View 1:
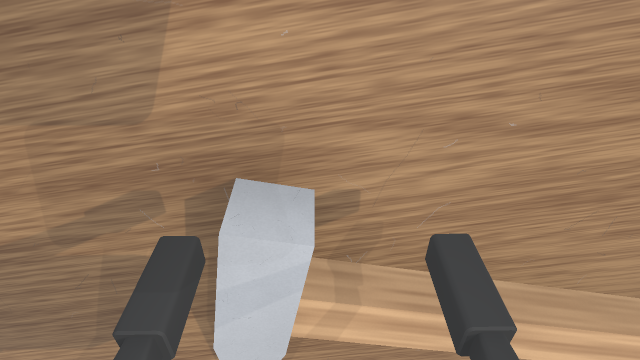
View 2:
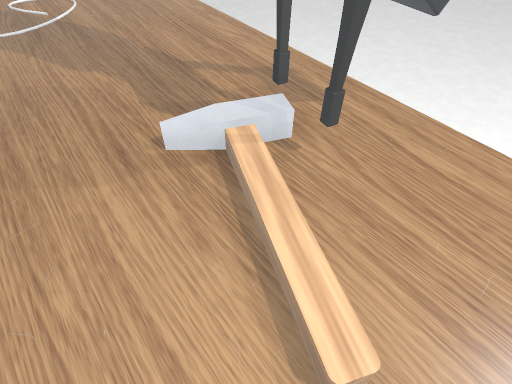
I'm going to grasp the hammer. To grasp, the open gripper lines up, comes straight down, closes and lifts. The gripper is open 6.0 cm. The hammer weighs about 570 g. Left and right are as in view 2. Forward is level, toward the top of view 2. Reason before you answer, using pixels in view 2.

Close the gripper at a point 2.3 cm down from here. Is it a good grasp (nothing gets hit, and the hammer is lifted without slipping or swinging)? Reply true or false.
Open fingertips: (281, 107) and (320, 142)
Their height above the table: 1.2 cm
Way in: clear.
The fingers overlap it by 1.6 cm from their tips.
They only catch its edge, so the first finger pushes it aside.
Answer: false
